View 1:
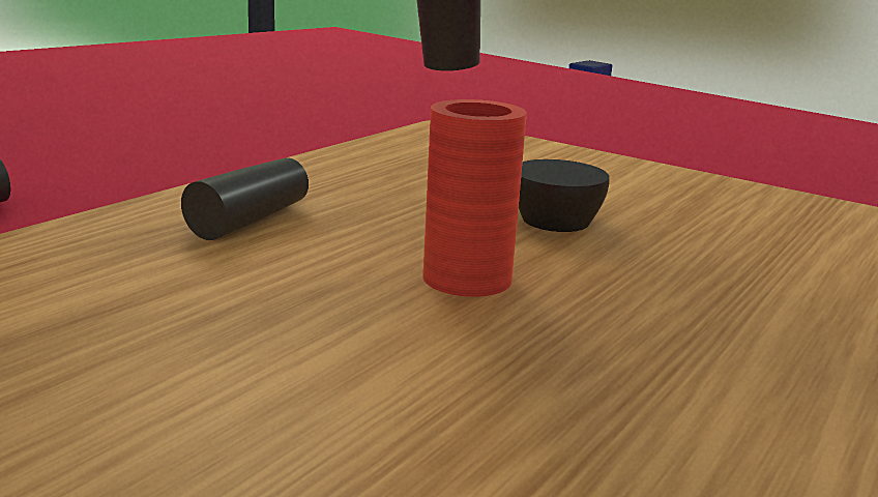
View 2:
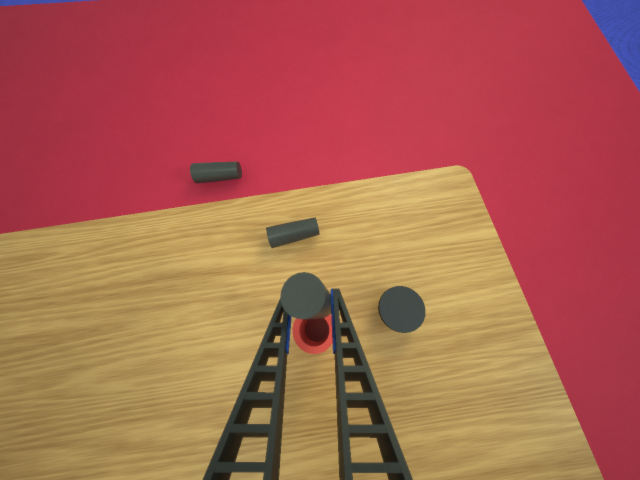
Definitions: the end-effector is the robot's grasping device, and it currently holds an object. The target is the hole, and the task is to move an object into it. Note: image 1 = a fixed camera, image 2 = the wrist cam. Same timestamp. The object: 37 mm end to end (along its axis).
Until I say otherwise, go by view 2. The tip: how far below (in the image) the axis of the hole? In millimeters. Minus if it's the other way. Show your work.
Tip at [320, 304], hole at [314, 330]
Gap along the axis ≈ 8.8 mm
Pushed straight in, it lands at [320, 305]
Its miss has a component of 24.5 px toward the top of the picture
Scale that way ≈ 1.98 px/mm
Offset = 24.5 / 1.98 = 12.4 mm
Answer: -12.4
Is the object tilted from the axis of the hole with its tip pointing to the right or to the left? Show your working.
Tip at [320, 304]
30 mm back along its center line: [307, 297]
If it were straight, that would be at [318, 297]
The difference has a component of 11.4 px to the left
At about 2.6 px/mm, that's 11.4 / 2.6 = 4.4 mm
Its rear end leans asin(4.4 / 30) = 8° that way, so its tip points to the right
Answer: right
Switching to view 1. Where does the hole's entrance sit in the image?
[478, 109]
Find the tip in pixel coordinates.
[451, 63]
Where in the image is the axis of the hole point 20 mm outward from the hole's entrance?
[484, 22]
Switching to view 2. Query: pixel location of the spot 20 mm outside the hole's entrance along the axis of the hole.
[312, 330]
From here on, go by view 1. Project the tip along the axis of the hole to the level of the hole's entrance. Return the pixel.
[449, 98]
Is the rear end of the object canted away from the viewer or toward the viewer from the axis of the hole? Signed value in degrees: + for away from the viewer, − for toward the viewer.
-6
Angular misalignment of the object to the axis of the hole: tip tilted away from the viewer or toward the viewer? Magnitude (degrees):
6° away
